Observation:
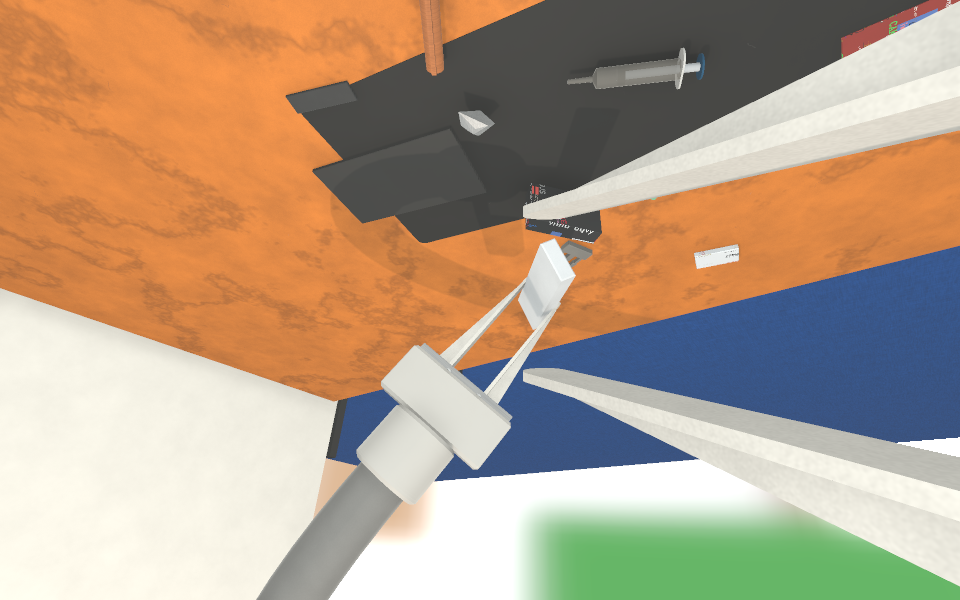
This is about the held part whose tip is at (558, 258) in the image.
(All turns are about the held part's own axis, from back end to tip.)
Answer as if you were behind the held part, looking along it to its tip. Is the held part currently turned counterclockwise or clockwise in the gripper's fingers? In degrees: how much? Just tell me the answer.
25.8 degrees counterclockwise
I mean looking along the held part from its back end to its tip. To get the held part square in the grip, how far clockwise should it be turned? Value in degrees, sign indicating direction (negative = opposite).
+25.8
